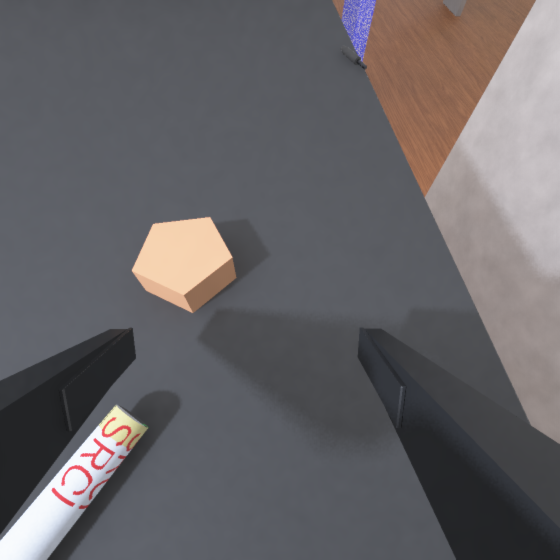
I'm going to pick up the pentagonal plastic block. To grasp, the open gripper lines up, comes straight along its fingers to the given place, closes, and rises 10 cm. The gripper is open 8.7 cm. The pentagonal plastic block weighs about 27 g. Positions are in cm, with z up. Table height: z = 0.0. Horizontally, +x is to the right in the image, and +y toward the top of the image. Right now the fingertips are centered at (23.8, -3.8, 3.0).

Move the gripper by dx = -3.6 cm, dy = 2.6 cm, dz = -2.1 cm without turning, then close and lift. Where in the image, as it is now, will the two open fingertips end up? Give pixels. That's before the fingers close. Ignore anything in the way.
(89, 305) and (268, 305)

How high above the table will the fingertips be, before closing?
1.0 cm

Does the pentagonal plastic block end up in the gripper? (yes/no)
no

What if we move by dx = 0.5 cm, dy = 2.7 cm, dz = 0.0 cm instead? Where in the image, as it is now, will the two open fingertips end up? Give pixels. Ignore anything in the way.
(162, 282) and (362, 283)
